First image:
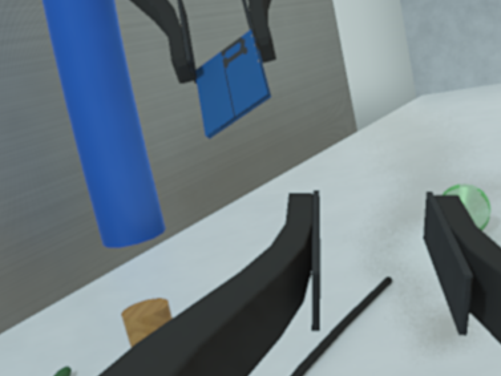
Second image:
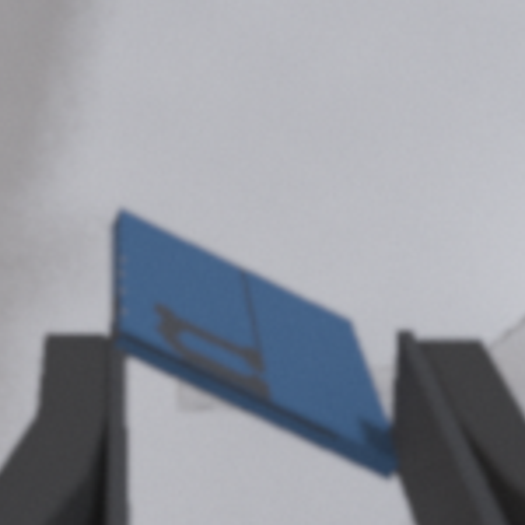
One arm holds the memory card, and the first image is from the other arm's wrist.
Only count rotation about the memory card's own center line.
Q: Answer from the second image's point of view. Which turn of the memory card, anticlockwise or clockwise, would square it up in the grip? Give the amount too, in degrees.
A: anticlockwise, 26.1°
